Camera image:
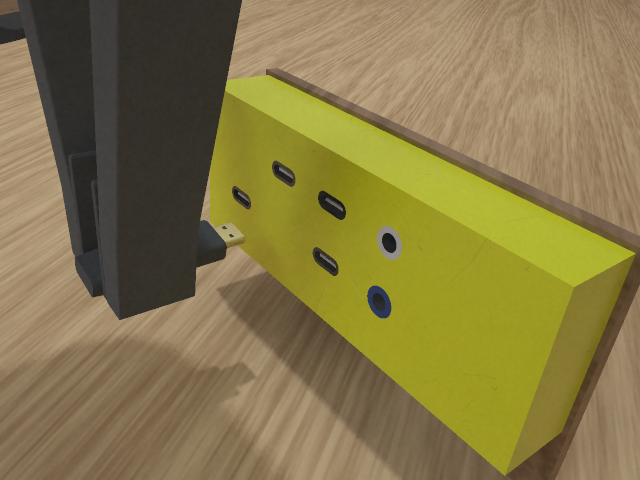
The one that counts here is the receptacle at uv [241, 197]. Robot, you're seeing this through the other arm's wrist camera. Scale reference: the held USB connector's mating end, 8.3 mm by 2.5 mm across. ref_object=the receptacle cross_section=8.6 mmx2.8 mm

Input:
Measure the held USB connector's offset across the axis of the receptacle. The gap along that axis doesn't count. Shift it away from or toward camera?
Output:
Away
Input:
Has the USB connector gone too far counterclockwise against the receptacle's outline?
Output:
No
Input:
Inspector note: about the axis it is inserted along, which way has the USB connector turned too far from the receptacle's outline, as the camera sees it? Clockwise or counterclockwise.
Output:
clockwise
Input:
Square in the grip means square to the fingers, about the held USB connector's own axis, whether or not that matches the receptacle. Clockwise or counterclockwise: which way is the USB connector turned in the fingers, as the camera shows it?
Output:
clockwise
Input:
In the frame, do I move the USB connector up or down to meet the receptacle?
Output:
up
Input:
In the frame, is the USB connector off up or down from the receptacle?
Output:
down
